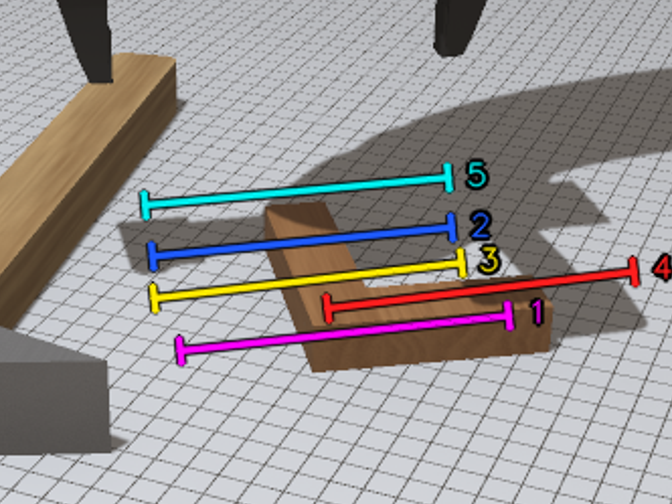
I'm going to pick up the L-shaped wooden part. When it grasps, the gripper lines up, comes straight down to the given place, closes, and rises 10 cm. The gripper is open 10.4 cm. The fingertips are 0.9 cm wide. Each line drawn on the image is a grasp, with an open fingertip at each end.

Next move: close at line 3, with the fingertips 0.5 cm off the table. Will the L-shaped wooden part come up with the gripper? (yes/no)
yes
